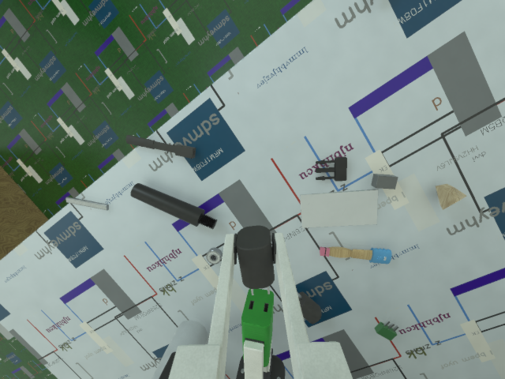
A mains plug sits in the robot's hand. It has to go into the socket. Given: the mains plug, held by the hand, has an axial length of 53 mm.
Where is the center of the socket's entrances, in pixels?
(258, 306)
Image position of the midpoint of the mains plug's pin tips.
(260, 291)
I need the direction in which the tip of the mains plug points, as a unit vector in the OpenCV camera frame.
[0.12, 0.92, 0.38]
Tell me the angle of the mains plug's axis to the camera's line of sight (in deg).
42°
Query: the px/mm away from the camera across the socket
1.1
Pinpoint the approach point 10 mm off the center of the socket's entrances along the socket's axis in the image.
(258, 297)
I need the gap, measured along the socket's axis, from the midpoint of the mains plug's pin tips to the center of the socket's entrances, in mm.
21.6 mm
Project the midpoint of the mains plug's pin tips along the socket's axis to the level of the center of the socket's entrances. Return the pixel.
(260, 310)
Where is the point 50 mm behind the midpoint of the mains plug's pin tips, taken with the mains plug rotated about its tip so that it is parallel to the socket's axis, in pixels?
(261, 240)
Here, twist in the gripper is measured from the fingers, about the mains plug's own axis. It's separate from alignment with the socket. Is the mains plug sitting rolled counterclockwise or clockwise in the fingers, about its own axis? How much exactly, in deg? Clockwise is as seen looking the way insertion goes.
clockwise, 2°
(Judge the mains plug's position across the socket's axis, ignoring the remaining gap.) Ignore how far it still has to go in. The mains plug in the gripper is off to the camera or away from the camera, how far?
To the camera, 3.6 mm.
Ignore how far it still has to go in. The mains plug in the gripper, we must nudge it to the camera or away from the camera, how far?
Away from the camera, 3.6 mm.
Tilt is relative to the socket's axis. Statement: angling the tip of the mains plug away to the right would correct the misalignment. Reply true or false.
false
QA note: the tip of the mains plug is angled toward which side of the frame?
Right
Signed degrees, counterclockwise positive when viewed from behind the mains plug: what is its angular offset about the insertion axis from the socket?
+11
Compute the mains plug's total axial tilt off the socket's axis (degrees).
6°
